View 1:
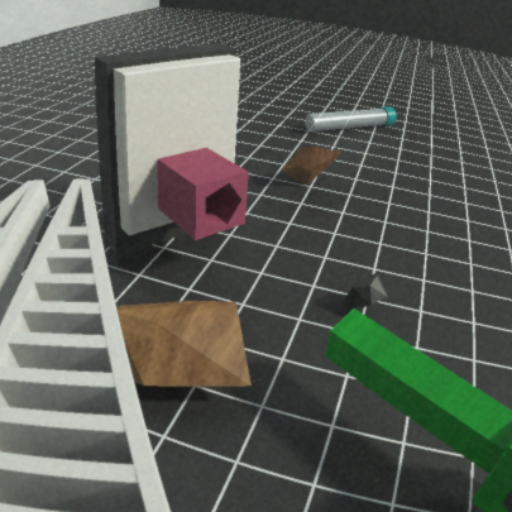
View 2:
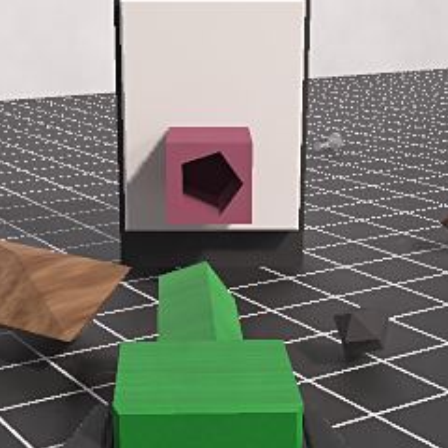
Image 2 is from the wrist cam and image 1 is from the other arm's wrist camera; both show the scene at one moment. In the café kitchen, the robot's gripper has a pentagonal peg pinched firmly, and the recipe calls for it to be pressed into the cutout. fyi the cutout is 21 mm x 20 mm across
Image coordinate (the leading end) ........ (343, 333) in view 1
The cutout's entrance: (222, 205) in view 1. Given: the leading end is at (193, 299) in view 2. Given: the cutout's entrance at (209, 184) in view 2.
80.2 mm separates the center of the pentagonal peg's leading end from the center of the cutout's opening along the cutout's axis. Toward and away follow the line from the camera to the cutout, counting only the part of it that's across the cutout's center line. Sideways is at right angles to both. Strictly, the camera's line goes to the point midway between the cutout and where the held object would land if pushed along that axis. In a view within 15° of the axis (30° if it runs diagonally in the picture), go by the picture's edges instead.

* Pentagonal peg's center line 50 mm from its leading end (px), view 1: (458, 412)
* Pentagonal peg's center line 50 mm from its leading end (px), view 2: (198, 372)
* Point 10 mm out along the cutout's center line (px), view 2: (209, 190)
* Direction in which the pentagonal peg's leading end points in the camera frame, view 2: [-0.04, -0.30, 0.95]
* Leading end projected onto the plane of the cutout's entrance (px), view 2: (195, 222)
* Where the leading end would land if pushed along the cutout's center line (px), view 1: (213, 233)
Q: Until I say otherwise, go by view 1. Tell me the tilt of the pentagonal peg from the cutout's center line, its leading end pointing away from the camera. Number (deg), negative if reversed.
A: -1
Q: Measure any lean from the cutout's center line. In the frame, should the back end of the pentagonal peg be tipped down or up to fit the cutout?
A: down
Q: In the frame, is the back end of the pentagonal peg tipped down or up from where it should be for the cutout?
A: up
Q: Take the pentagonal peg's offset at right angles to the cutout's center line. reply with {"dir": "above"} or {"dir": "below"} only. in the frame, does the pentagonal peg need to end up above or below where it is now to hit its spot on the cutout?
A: {"dir": "above"}
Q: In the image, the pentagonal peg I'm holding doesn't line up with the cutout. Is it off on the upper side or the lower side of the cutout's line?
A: lower
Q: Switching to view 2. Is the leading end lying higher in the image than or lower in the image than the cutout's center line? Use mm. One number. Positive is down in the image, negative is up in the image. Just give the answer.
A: 12.8
